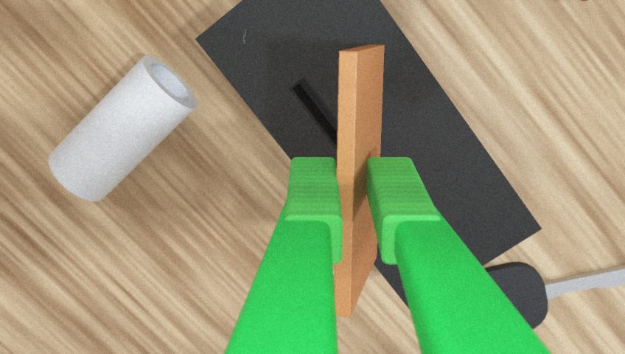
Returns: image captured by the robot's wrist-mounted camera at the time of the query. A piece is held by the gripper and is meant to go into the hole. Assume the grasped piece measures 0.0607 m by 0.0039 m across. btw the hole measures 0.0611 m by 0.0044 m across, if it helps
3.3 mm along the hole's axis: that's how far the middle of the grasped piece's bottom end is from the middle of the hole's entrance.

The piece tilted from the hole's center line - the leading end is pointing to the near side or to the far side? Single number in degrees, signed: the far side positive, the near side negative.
+5

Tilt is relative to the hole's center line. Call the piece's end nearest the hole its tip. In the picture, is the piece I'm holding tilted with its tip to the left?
No

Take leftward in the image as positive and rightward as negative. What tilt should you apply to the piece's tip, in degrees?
10°

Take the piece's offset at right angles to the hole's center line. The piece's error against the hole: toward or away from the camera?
Toward

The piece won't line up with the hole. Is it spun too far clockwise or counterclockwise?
It's spun 37° too far clockwise.
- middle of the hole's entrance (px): (362, 168)
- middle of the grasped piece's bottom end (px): (373, 154)
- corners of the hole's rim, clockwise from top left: (291, 89), (304, 79), (429, 243), (416, 251)
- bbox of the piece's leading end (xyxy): [363, 44, 384, 256]
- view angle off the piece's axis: 14 deg
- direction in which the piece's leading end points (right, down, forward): [0.25, -0.23, 0.94]
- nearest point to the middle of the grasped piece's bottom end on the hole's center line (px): (362, 172)
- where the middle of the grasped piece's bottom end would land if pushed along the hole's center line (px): (373, 151)
